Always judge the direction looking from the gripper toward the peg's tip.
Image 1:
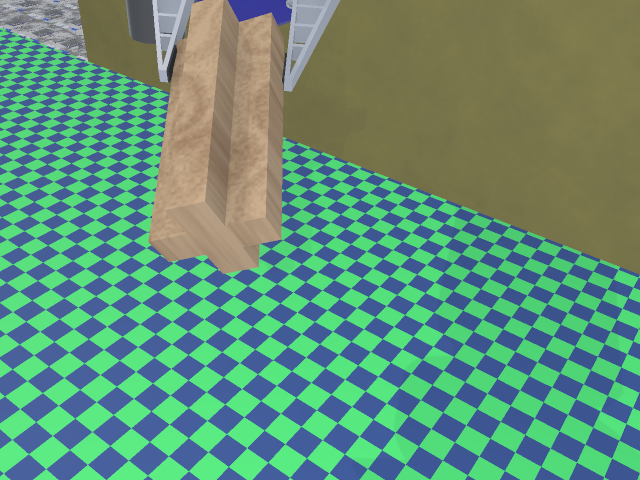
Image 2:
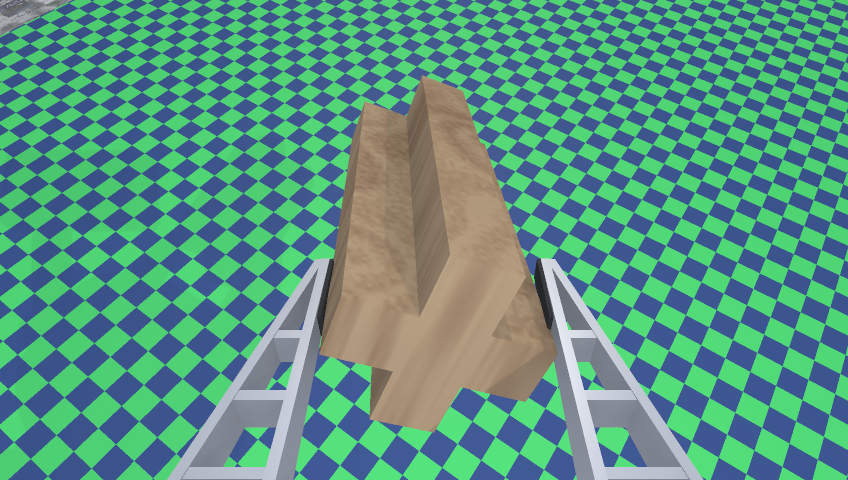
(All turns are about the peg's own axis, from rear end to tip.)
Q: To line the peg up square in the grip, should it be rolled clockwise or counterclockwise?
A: Counterclockwise
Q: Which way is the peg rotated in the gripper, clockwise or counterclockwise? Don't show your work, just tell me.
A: Clockwise
